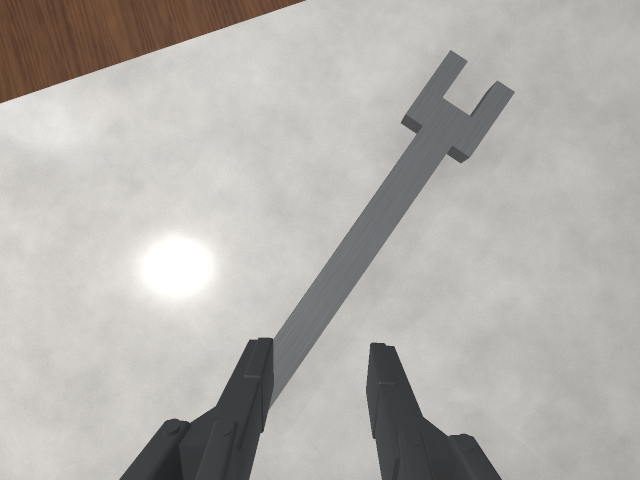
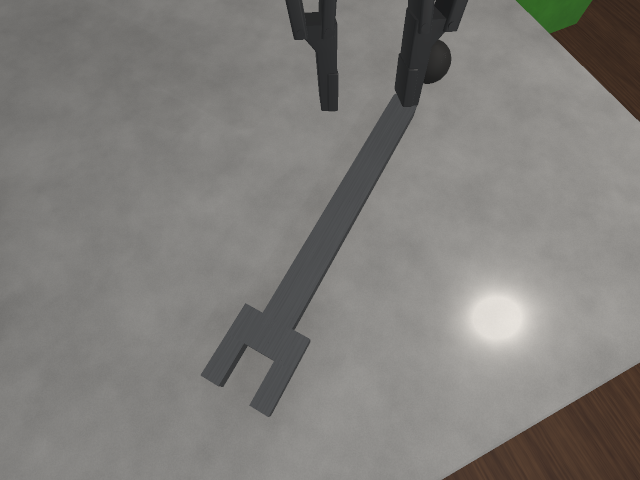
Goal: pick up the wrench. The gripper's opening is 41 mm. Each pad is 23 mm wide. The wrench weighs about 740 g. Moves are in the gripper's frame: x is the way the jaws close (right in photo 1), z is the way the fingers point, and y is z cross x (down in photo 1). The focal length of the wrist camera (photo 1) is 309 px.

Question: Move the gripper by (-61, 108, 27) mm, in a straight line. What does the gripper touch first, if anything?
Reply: The ball
